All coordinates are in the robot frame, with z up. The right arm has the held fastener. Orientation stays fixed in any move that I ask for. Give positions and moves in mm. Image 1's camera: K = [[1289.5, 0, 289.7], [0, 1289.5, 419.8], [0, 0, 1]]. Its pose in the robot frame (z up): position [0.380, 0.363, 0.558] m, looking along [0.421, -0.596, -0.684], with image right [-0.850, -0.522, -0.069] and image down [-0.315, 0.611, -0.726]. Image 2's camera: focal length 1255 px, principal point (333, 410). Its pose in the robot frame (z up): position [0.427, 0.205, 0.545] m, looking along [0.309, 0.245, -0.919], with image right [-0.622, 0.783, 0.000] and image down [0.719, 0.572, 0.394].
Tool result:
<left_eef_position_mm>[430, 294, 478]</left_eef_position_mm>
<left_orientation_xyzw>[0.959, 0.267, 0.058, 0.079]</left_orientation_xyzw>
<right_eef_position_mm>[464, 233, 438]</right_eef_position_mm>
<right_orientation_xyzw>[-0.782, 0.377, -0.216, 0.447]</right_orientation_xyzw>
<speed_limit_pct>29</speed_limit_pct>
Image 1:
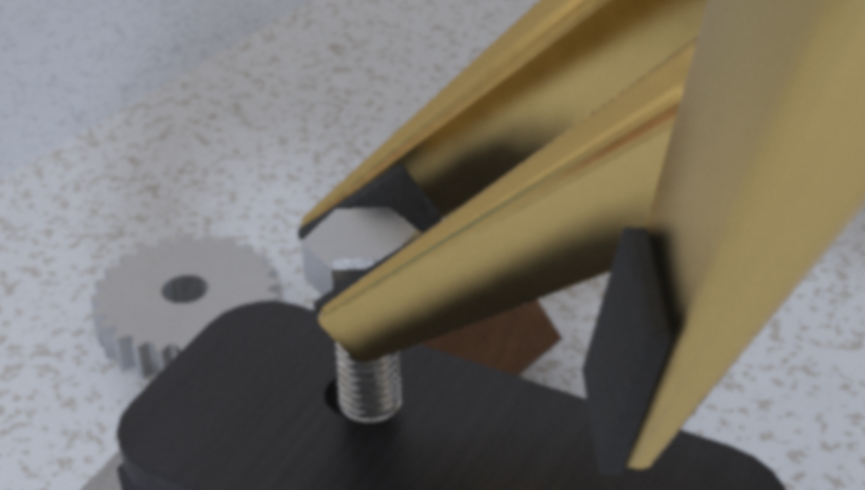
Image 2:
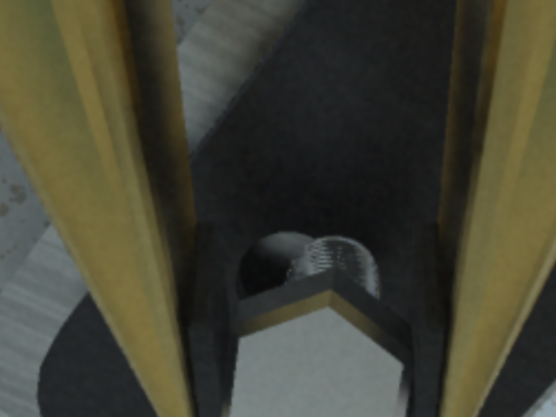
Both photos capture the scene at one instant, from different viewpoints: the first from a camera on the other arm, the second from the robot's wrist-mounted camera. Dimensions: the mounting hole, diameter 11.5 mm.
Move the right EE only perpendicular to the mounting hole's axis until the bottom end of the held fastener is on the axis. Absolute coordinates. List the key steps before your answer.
Now at [464, 233, 438]
Move by [4, -3, 0]
x: 464 + 4 = 468
y: 233 - 3 = 230
z: 438 + 0 = 438
Final answer: [468, 230, 438]

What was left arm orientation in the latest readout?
[0.959, 0.267, 0.058, 0.079]

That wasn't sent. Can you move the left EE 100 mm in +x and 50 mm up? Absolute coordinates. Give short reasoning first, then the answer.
Now at [430, 294, 478]
Move by [100, 0, 50]
x: 430 + 100 = 530
y: 294 + 0 = 294
z: 478 + 50 = 528
Final answer: [530, 294, 528]
